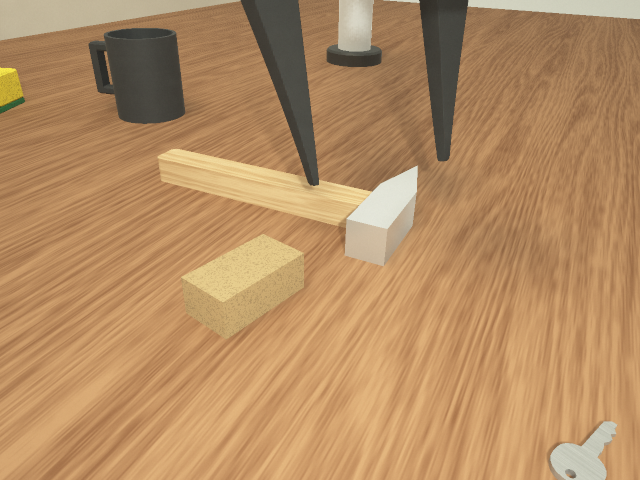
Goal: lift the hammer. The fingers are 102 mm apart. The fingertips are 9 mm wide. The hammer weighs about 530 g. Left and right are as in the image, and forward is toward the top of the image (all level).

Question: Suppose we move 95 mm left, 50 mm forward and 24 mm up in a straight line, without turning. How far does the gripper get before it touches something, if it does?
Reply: All the way
